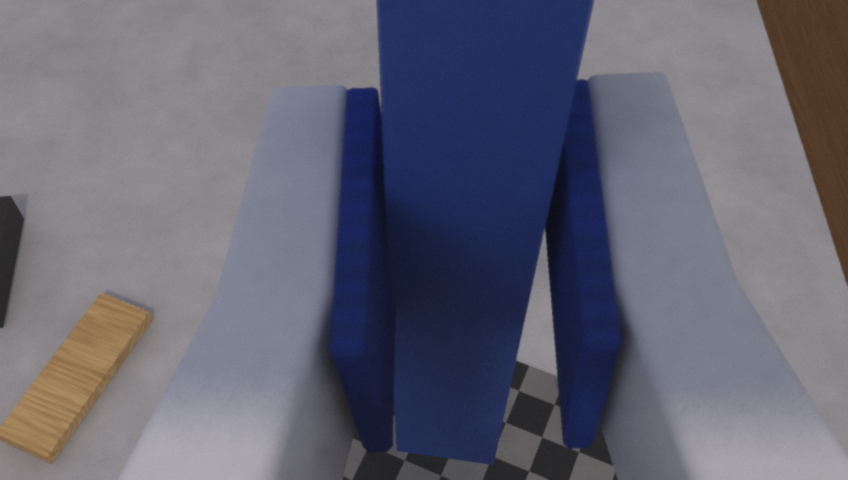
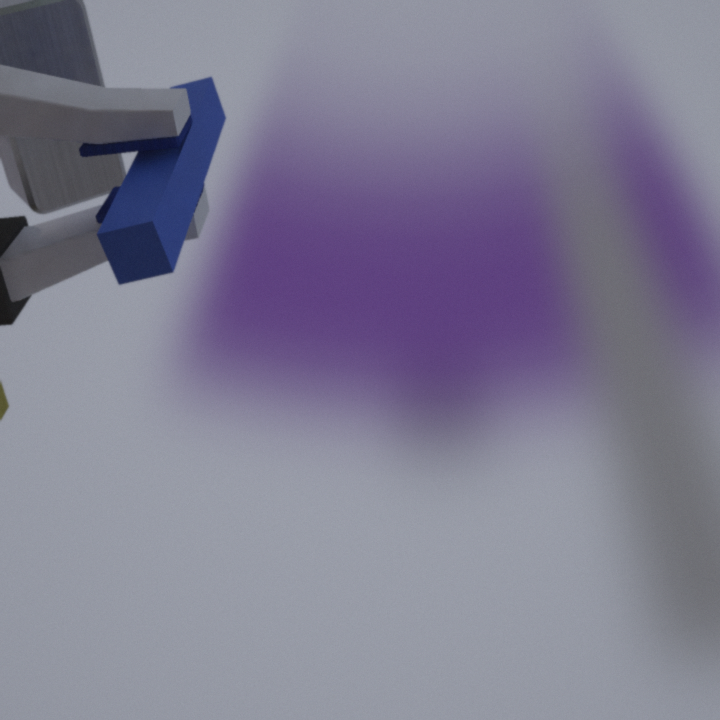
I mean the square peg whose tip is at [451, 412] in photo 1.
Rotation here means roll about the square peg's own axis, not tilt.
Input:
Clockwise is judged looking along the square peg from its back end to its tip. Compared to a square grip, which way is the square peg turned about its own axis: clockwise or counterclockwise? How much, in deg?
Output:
clockwise, 8°
